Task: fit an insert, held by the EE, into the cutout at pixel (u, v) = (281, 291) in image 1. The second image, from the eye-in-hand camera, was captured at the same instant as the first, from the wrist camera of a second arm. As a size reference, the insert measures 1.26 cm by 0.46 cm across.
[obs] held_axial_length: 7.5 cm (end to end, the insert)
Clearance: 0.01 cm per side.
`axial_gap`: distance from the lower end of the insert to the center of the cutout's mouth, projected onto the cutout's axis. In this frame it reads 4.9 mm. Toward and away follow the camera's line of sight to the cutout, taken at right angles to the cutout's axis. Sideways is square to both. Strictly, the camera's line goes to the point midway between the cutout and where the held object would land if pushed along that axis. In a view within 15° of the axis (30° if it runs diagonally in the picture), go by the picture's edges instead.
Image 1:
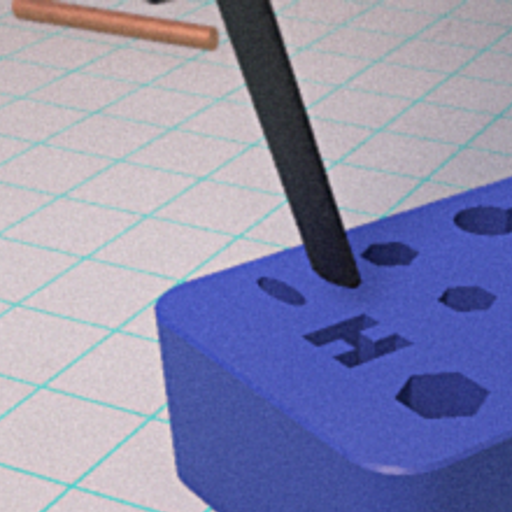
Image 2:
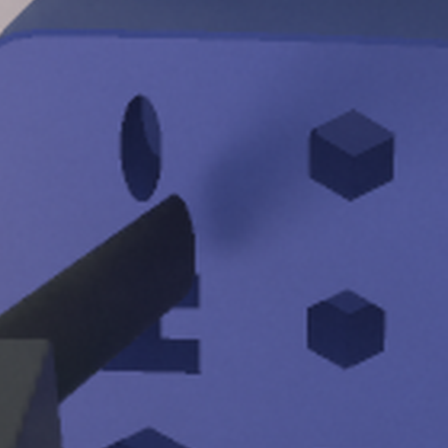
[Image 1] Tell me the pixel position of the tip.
(337, 276)

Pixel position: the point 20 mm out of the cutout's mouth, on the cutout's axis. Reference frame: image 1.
(274, 175)

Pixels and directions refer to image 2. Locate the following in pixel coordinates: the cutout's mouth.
(141, 149)

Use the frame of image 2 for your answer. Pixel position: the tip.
(179, 245)

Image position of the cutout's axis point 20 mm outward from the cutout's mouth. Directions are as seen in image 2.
(110, 211)

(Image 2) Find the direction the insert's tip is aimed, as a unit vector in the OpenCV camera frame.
[0.29, -0.39, 0.87]

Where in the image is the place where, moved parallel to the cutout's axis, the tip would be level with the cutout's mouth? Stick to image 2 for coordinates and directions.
(185, 229)

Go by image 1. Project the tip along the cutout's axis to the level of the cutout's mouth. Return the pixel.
(337, 303)

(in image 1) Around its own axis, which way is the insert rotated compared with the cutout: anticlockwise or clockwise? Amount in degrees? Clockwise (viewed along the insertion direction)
anticlockwise, 2°

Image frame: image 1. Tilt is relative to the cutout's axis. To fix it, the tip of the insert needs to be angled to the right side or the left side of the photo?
It needs to be angled to the left side.

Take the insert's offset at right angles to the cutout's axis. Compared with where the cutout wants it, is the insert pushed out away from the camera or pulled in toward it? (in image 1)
Pulled in

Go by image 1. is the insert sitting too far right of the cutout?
yes

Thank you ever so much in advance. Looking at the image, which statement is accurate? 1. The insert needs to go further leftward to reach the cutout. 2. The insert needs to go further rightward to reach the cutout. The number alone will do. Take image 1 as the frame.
1

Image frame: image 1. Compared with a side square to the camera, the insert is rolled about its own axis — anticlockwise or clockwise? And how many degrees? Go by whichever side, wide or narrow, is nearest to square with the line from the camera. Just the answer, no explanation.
anticlockwise, 29°

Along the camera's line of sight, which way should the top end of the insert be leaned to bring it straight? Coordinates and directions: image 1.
Away from the camera

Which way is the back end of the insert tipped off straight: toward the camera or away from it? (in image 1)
The back end is tipped toward the camera.

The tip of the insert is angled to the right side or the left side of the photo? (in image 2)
It is angled to the right side.

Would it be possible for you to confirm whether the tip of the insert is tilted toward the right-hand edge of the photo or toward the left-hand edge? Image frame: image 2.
It is tilted toward the right-hand edge.
